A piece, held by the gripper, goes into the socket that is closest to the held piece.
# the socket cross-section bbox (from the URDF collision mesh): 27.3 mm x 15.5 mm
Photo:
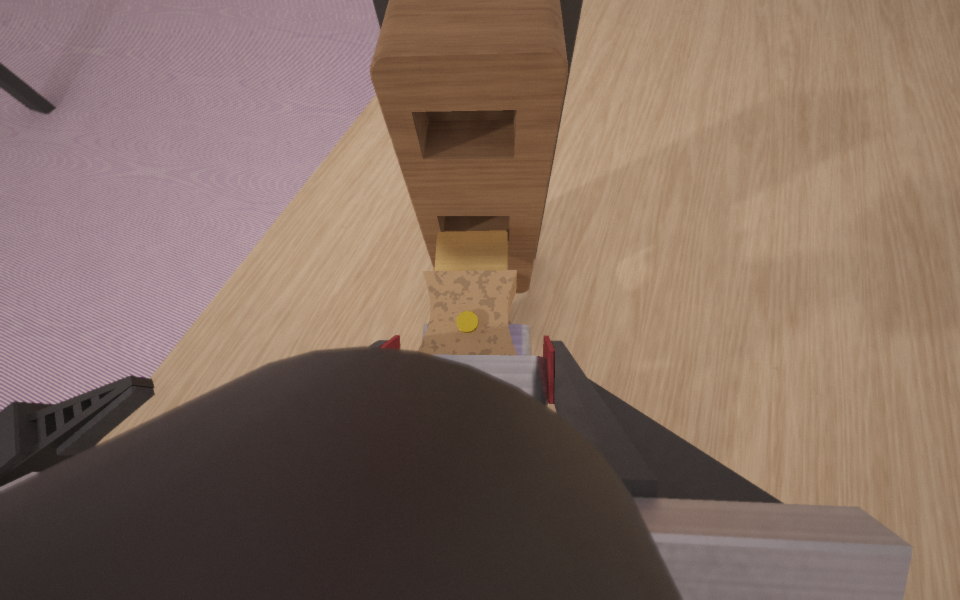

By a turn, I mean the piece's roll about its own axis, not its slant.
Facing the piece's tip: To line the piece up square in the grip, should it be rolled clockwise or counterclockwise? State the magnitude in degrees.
0 degrees
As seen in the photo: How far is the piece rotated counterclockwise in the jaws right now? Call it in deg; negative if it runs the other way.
0
